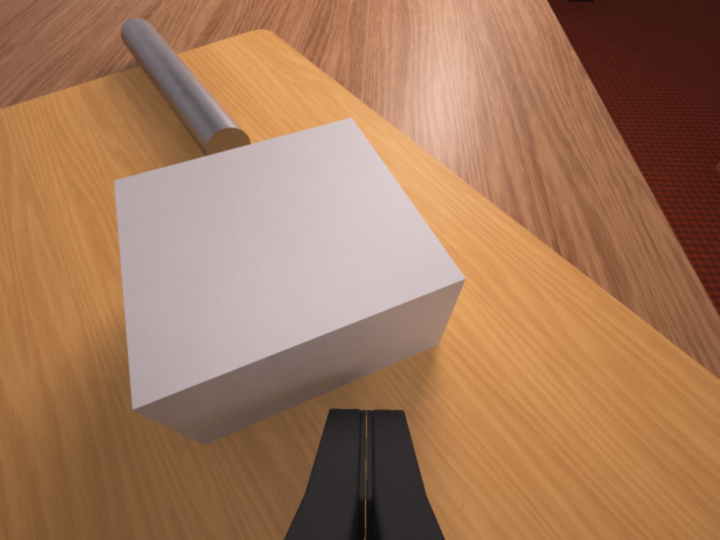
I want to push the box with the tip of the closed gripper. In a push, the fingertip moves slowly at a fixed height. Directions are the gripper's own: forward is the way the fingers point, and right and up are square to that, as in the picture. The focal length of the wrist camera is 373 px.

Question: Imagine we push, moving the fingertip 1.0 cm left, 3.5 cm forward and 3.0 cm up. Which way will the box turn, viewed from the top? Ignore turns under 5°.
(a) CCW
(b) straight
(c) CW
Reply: a
